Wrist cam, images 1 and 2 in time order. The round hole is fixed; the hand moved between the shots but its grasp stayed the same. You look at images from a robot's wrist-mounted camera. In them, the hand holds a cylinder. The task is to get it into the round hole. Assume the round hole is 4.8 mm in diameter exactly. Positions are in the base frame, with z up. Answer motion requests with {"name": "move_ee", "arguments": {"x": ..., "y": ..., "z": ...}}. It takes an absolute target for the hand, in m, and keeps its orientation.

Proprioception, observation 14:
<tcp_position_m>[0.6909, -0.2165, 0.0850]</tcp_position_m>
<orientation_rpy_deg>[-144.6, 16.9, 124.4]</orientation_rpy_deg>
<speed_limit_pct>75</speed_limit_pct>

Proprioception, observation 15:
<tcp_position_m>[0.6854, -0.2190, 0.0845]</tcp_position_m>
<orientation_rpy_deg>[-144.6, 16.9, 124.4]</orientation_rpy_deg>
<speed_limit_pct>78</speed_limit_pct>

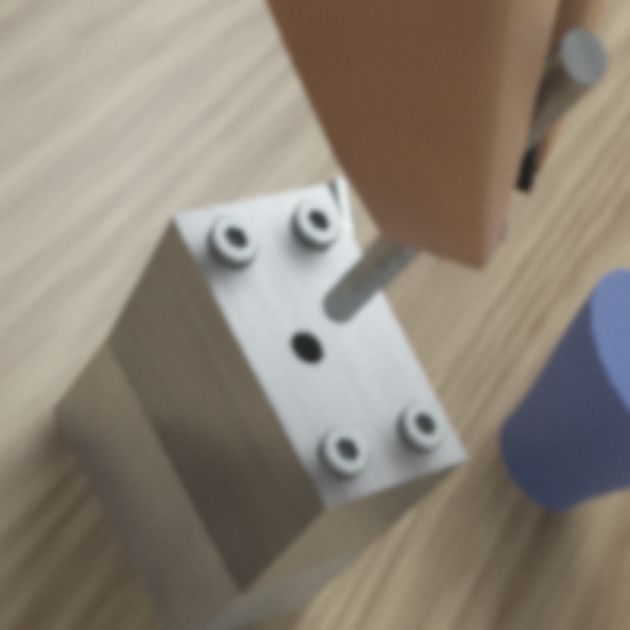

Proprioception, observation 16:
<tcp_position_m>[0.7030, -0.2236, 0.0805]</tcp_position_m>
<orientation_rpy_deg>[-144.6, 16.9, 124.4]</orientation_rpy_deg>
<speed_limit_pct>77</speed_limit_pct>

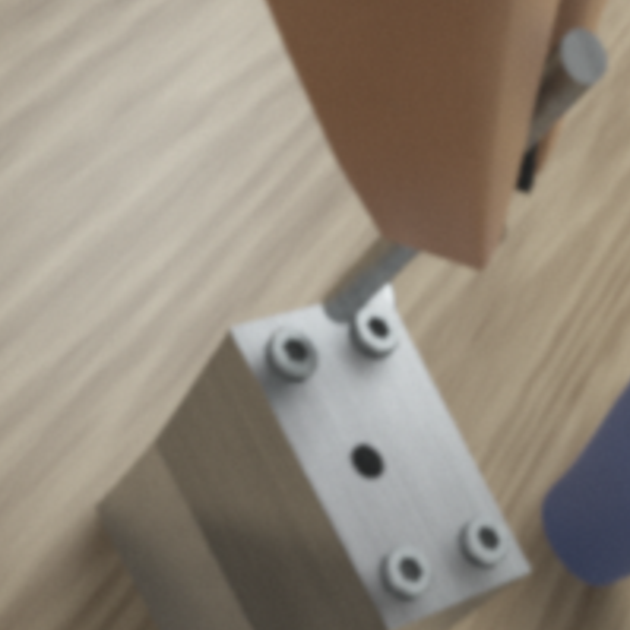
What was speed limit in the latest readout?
77%

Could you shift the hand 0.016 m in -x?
{"name": "move_ee", "arguments": {"x": 0.6870, "y": -0.2236, "z": 0.0805}}
